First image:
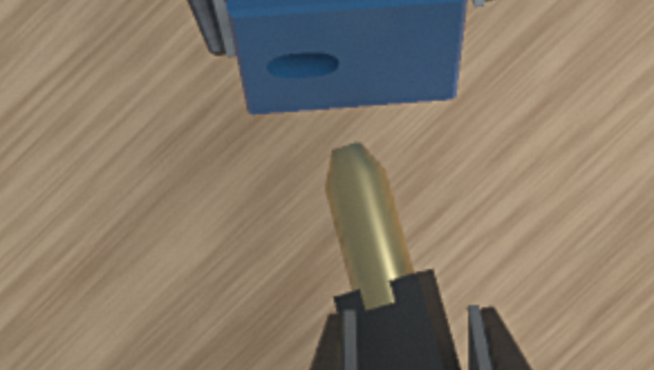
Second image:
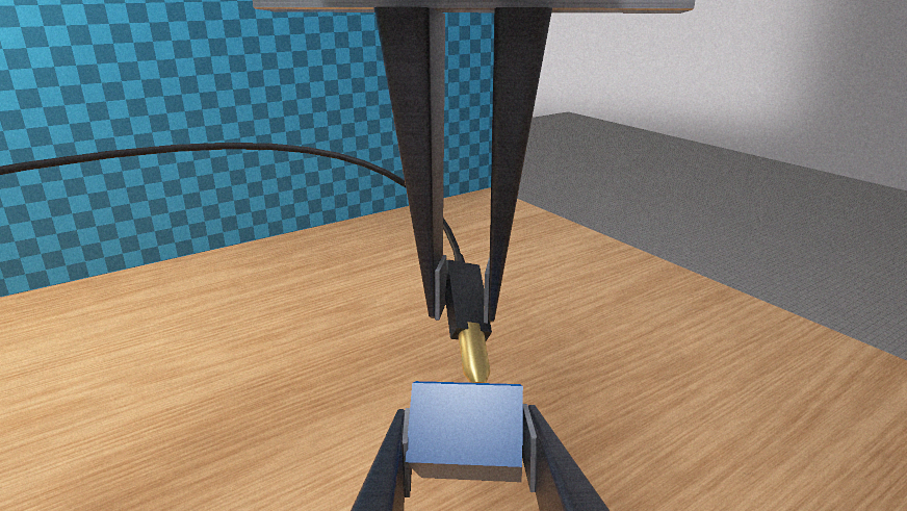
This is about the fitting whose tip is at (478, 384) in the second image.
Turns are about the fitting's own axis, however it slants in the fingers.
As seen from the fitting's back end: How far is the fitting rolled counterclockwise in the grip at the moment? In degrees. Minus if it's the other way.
24

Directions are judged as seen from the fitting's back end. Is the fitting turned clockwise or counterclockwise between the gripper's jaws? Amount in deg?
counterclockwise, 24°

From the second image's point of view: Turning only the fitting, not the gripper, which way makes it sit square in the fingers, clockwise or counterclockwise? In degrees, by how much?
counterclockwise, 24°

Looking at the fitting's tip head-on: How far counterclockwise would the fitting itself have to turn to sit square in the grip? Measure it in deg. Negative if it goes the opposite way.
24
